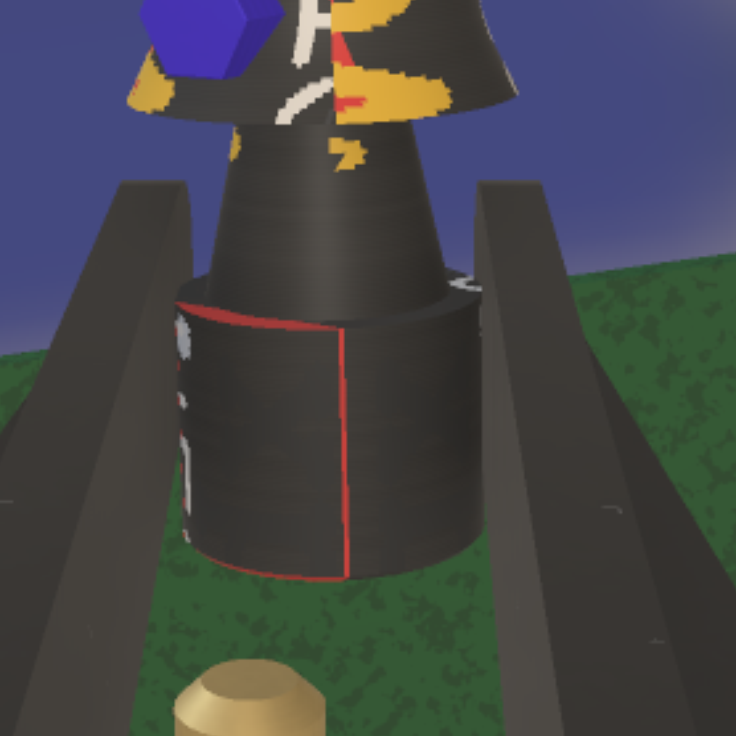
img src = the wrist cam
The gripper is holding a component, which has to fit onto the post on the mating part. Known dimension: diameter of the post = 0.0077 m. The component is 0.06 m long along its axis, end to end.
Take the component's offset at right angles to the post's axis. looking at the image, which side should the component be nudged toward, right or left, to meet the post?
left
